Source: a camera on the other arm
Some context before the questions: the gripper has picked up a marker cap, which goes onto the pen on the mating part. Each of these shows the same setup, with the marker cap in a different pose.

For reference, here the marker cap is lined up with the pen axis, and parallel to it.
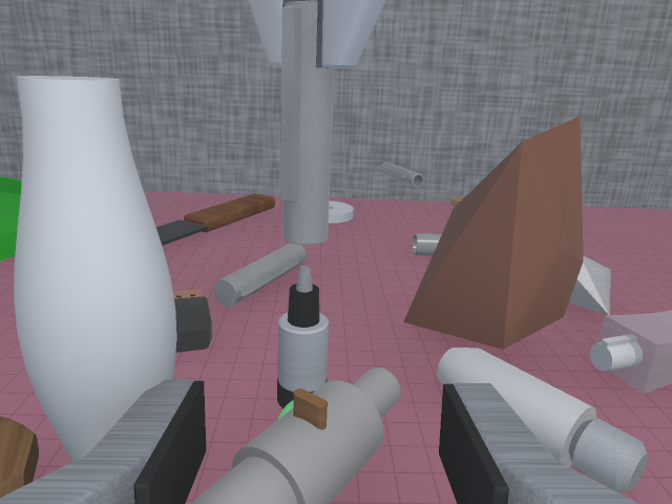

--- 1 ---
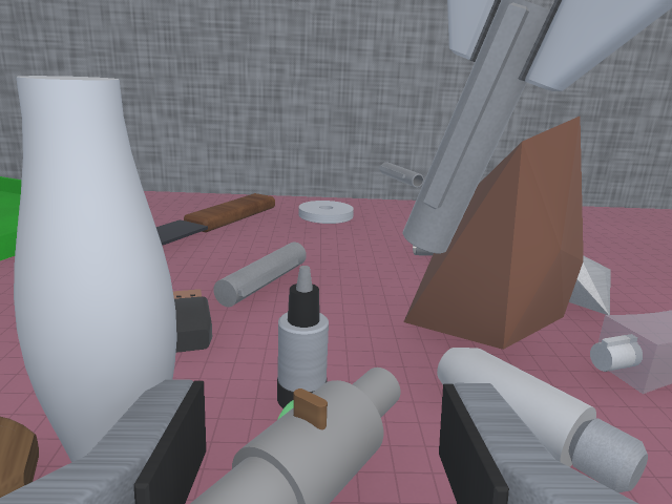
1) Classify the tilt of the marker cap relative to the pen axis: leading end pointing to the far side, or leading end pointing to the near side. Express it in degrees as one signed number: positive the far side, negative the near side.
6

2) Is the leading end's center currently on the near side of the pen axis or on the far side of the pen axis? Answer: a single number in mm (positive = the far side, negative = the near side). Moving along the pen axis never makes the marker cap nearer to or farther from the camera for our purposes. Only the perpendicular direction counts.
-4.7

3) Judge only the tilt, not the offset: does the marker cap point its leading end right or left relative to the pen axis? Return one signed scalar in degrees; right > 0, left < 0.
-16
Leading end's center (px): [424, 241]
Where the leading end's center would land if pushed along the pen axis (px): [419, 282]
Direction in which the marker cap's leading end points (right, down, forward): [-0.31, 0.85, 0.44]
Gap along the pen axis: 11.0 mm

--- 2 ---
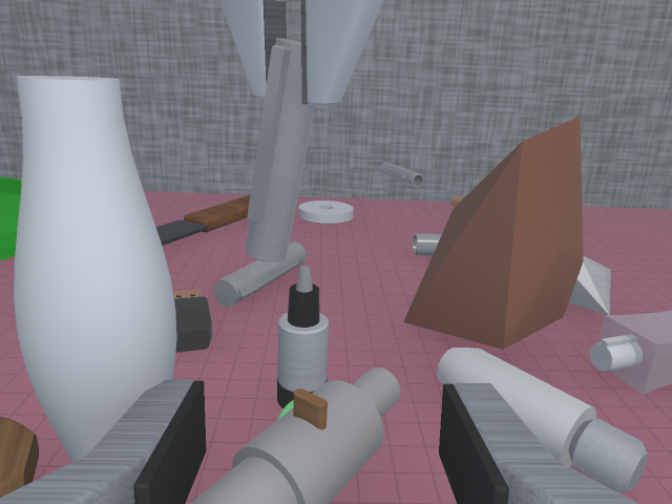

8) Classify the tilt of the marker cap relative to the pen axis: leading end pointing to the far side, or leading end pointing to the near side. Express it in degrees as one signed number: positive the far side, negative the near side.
6

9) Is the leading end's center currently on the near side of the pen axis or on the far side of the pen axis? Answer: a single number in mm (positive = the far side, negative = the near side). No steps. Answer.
7.9

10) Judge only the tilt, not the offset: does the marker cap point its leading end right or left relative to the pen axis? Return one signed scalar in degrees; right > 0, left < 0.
-9
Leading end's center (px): [266, 252]
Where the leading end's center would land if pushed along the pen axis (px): [266, 256]
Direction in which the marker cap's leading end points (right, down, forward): [-0.20, 0.88, 0.42]
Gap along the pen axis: 1.2 mm

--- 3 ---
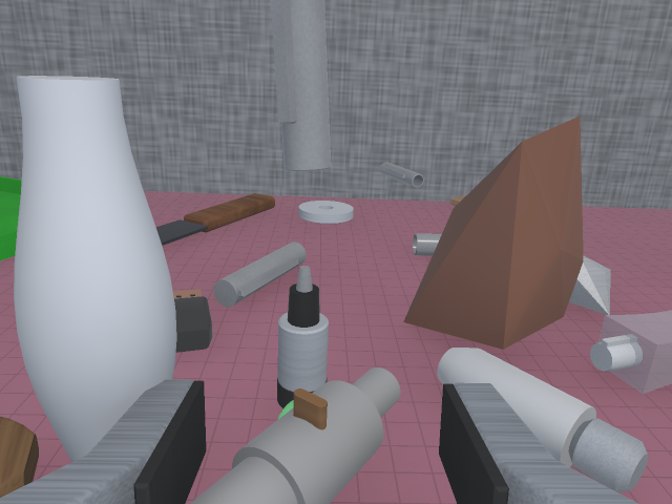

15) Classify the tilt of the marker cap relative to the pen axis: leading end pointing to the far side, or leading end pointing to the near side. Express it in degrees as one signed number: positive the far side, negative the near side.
-5

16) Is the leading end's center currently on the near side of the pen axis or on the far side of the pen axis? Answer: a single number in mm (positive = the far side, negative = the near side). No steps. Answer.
-0.1

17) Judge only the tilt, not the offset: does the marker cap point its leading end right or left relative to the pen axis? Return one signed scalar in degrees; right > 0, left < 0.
4
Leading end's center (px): [307, 168]
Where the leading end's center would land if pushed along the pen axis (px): [305, 267]
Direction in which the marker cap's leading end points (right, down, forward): [0.04, 0.96, 0.26]
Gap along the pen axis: 26.7 mm

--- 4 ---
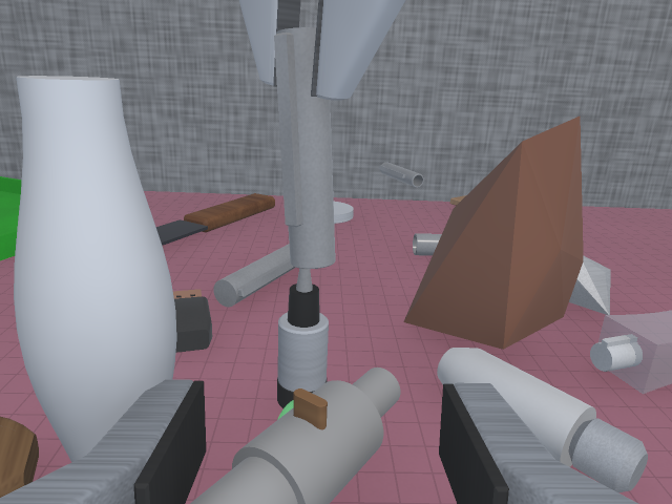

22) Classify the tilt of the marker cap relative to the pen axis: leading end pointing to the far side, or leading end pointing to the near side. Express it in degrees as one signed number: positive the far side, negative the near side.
-5

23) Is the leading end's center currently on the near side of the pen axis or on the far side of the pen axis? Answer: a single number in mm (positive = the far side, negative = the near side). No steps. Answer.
-4.0

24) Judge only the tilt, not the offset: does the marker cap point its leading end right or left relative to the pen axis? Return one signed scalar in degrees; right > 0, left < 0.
4
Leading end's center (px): [312, 262]
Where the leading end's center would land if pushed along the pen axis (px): [312, 273]
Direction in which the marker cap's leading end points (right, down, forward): [0.03, 0.96, 0.27]
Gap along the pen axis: 3.1 mm

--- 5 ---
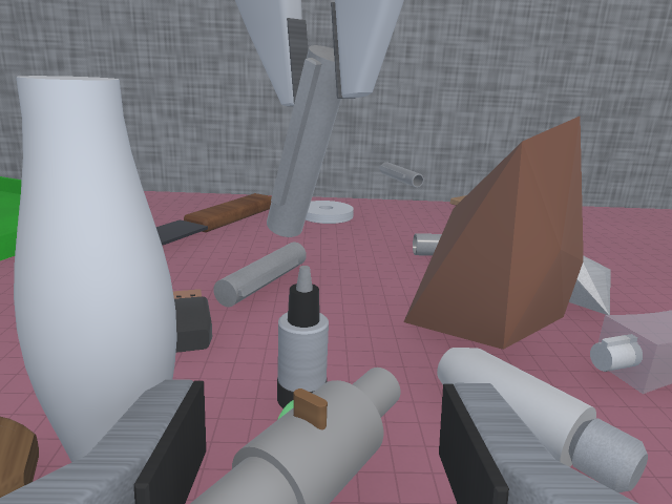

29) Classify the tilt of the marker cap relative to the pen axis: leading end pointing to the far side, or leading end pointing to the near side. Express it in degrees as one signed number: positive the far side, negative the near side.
17

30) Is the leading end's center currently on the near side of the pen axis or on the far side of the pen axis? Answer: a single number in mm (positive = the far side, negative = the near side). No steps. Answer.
29.3

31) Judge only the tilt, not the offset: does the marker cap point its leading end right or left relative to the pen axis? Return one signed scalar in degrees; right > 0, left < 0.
-12
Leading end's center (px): [284, 226]
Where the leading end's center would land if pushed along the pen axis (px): [284, 232]
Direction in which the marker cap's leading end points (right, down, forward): [-0.27, 0.77, 0.57]
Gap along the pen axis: 2.1 mm

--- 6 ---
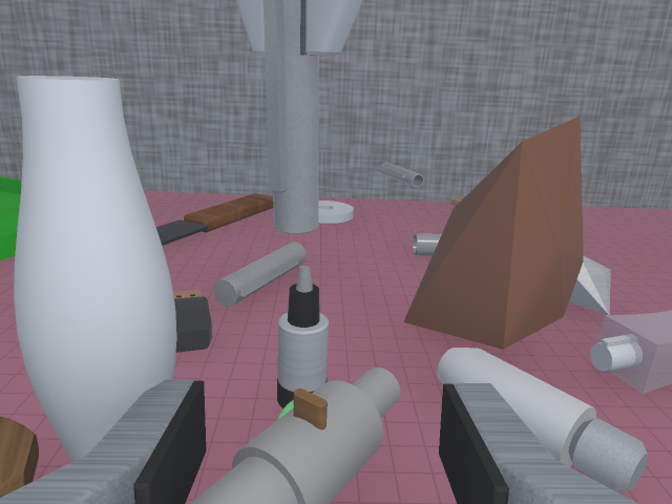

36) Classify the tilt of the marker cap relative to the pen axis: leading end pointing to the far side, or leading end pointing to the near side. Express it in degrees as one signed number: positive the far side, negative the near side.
2

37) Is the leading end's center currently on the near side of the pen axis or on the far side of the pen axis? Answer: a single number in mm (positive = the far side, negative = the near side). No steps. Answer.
1.7

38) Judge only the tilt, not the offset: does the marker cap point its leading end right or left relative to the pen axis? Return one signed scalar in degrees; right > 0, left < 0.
2
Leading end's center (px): [296, 226]
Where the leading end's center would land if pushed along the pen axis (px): [295, 264]
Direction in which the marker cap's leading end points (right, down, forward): [-0.01, 0.92, 0.38]
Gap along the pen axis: 10.9 mm

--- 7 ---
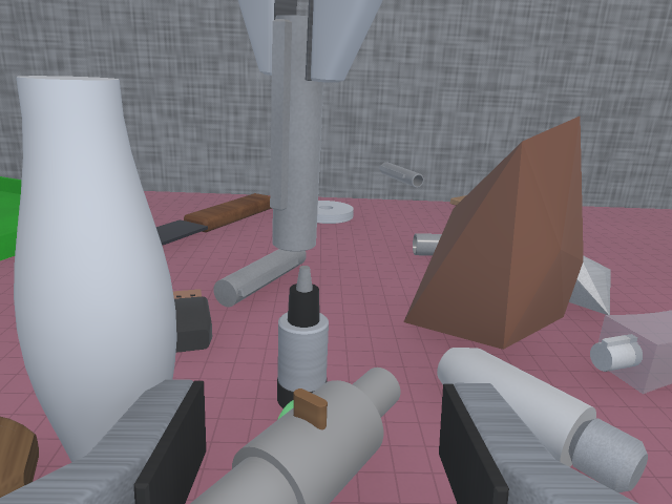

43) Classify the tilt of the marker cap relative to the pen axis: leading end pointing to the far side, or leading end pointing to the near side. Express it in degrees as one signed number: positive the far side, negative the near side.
0

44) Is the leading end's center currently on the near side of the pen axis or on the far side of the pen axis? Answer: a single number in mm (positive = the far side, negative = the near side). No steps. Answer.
2.3

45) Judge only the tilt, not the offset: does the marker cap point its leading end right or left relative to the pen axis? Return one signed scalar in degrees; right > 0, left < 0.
-1
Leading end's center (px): [294, 244]
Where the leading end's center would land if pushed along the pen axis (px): [293, 264]
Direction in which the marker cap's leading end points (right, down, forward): [-0.06, 0.94, 0.35]
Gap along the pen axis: 5.7 mm
